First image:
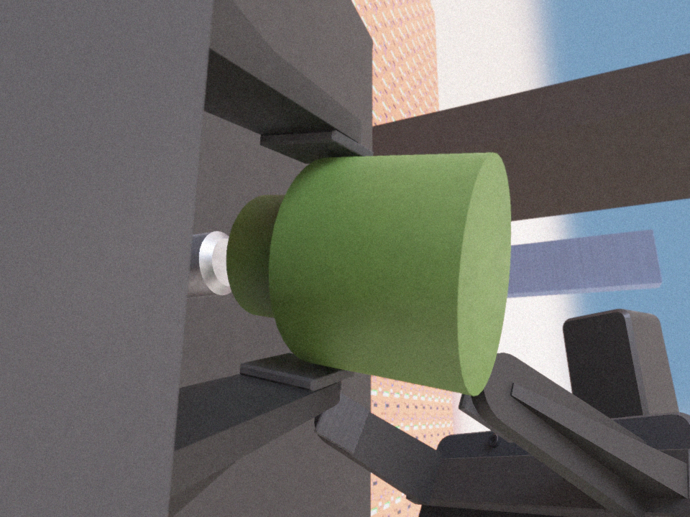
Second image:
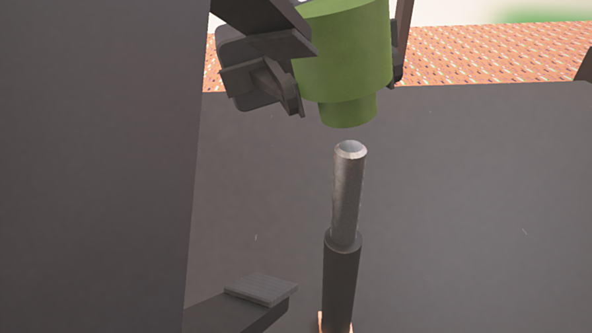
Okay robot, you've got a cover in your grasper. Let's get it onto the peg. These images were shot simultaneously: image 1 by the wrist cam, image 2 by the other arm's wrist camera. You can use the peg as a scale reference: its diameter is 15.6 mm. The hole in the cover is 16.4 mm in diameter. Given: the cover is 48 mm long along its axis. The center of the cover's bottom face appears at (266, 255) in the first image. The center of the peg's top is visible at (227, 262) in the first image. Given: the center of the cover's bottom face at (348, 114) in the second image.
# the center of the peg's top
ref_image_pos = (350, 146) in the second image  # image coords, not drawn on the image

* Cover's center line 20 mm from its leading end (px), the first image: (347, 262)
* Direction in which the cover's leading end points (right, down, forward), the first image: [-0.88, -0.07, 0.47]
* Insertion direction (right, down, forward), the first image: [-0.91, 0.11, 0.40]
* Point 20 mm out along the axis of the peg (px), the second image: (354, 107)
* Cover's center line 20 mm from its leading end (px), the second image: (342, 73)
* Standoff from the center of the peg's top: 14.4 mm
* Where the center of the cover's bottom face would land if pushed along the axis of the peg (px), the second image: (346, 140)
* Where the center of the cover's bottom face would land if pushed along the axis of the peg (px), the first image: (213, 262)
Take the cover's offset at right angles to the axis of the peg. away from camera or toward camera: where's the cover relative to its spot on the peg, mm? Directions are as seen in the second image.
away from camera, 4.7 mm
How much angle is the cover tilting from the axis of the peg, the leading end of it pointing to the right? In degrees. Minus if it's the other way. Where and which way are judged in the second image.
11
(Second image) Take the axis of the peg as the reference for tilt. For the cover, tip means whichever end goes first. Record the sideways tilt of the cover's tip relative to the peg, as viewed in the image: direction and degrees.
Right, 11°
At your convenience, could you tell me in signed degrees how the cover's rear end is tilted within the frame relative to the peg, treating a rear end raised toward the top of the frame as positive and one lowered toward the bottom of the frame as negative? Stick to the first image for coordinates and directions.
-10°
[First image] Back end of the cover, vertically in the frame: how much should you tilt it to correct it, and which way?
10°, up
